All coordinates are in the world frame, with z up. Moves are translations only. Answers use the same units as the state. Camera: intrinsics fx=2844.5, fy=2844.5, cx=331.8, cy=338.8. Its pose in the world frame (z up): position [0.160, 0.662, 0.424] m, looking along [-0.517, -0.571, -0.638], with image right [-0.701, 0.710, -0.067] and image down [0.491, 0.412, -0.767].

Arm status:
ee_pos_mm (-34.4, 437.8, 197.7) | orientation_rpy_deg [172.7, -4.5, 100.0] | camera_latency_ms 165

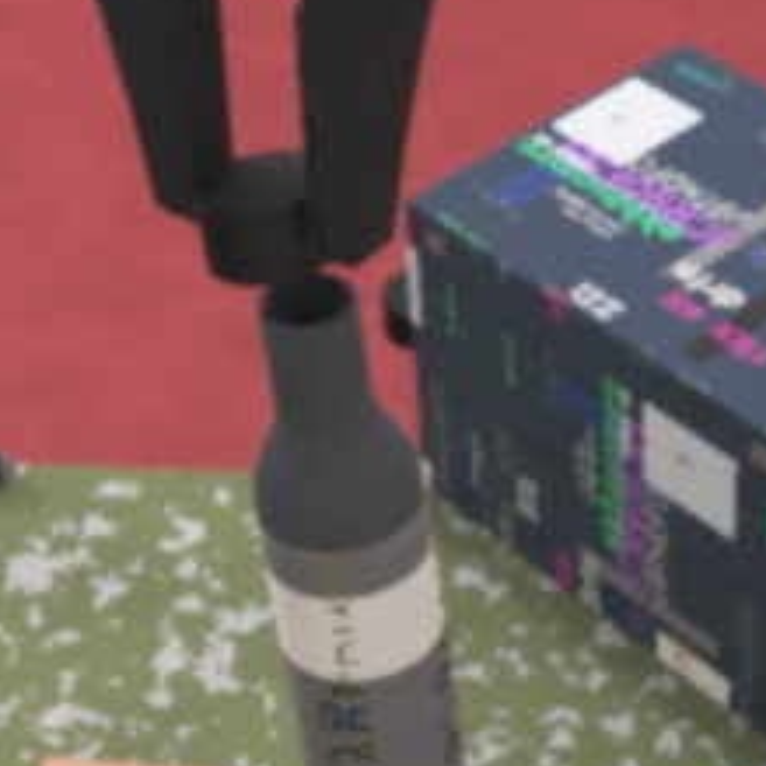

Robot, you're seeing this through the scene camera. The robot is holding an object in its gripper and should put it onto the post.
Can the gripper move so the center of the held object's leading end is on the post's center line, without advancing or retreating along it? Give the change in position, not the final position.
(-0.6, 4.5, 0.4)
